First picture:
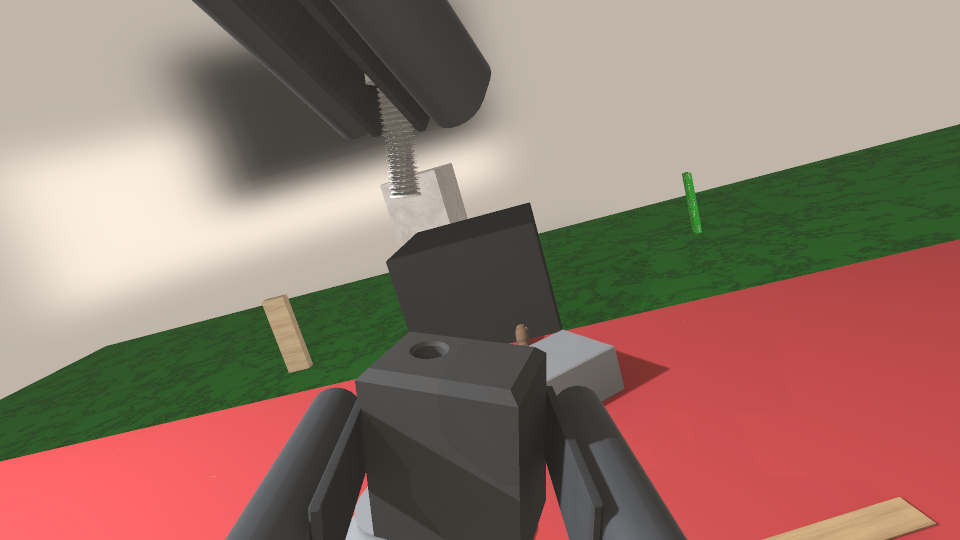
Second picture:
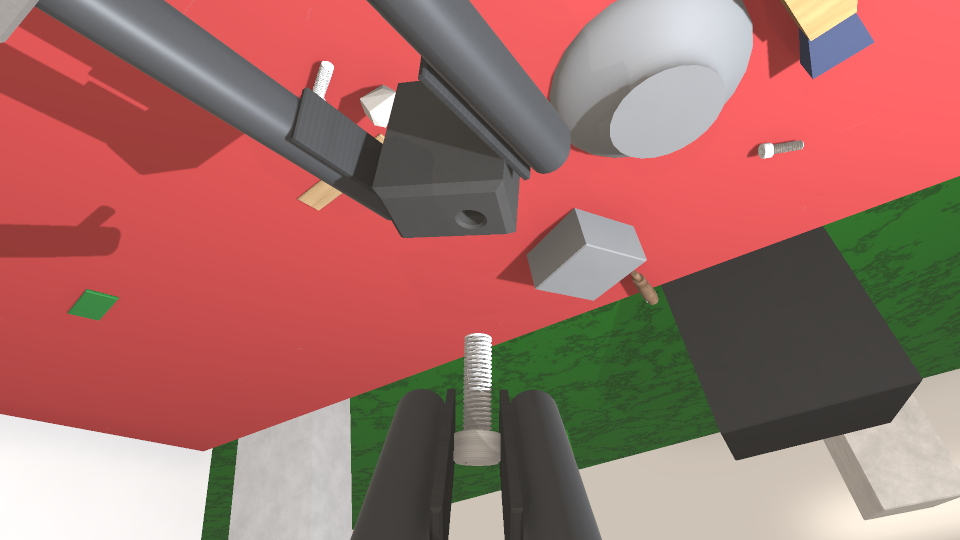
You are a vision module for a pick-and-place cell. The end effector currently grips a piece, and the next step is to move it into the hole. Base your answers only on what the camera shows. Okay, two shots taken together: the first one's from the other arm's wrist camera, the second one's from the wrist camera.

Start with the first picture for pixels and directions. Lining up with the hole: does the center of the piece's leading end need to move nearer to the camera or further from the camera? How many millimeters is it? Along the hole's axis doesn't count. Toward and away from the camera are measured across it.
Nearer, 4.3 mm

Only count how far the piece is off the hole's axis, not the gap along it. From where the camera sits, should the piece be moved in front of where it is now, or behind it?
in front

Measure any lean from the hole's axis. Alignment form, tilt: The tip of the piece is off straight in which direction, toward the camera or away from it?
The tip is off straight by 5° toward the camera.

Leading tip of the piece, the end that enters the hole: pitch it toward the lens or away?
Away
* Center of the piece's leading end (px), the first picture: (405,196)
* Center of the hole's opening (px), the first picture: (429,349)
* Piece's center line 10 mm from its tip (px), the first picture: (399,140)
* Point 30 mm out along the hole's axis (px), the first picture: (418,195)
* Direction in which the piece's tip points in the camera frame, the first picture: [0.09, 0.97, 0.22]
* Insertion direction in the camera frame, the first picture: [0.04, 0.95, 0.31]
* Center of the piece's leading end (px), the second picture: (477,337)
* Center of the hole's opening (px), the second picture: (471,219)
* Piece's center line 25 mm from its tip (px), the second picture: (477,460)
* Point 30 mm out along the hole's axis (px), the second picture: (456,335)
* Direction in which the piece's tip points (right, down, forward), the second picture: [0.01, -0.89, 0.46]
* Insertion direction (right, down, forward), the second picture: [0.09, -0.86, 0.50]
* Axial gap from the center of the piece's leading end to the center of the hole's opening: 29.3 mm
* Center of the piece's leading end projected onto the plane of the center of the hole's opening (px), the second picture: (489,225)
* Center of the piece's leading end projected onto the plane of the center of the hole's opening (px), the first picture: (417,341)

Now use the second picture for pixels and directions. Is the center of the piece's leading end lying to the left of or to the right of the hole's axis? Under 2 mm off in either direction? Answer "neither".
Right

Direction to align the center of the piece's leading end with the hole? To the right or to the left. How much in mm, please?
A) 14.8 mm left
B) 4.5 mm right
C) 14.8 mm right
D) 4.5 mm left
D

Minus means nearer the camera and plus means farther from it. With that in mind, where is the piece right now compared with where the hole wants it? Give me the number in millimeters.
+1.6 mm
